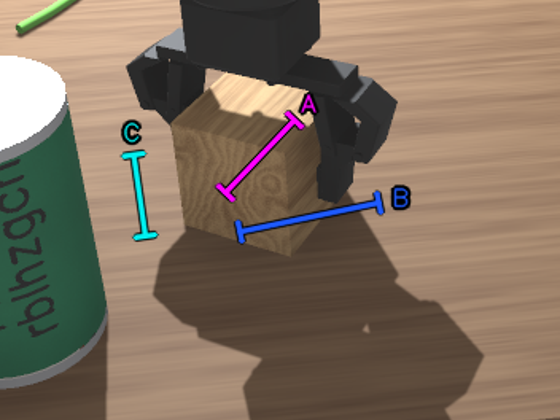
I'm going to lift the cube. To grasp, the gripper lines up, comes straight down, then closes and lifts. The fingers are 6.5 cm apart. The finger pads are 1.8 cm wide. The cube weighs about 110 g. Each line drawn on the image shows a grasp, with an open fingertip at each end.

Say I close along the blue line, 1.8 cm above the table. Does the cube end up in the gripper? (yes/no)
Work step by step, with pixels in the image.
Open fingertips: (239, 231) and (378, 202)
Way in: clear.
The fingers overlap it by 4.0 cm from their tips.
They meet a corner or a slope.
That's too steep for friction to hold.
Answer: no
